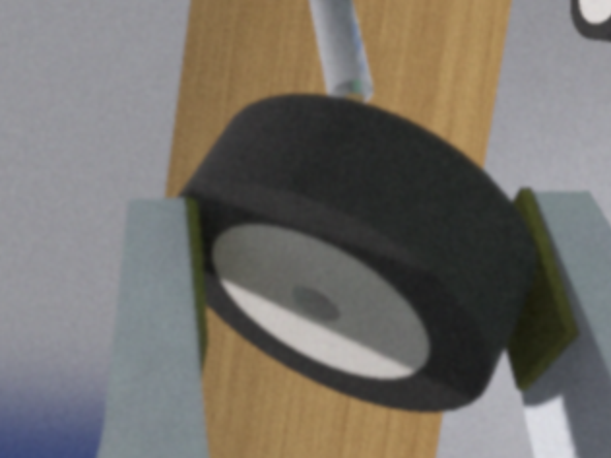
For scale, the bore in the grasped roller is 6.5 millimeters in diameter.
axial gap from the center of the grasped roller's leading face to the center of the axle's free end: 18.7 mm
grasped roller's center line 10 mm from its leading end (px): (333,270)

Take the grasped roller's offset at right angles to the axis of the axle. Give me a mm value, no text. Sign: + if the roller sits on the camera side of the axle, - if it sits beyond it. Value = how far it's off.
1.8

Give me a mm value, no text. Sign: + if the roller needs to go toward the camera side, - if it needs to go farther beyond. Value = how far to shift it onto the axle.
-1.8
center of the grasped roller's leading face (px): (367,210)
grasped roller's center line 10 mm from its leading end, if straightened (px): (382,281)

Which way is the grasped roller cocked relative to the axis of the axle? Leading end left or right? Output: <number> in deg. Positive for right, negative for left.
+32

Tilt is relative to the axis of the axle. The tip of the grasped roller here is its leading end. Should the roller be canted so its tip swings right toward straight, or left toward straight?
Left
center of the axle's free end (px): (352,100)
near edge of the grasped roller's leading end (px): (359,96)
